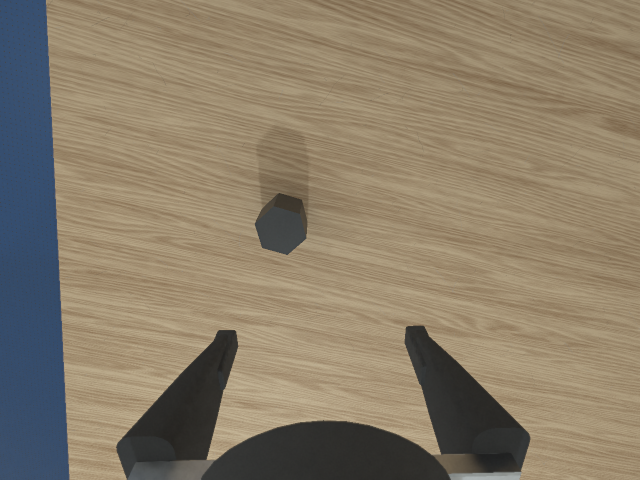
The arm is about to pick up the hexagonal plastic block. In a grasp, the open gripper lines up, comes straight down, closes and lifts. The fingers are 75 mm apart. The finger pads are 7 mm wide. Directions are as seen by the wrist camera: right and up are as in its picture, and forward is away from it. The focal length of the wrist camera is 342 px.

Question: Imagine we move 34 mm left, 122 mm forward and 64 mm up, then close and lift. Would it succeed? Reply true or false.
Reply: true

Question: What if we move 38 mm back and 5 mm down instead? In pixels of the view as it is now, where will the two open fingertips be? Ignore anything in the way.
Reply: (210, 384) and (432, 379)

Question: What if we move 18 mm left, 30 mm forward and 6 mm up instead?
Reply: (218, 310) and (358, 307)

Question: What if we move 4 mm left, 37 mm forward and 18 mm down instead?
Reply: (246, 351) and (381, 348)

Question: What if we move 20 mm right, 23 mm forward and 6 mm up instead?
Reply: (286, 313) and (431, 310)
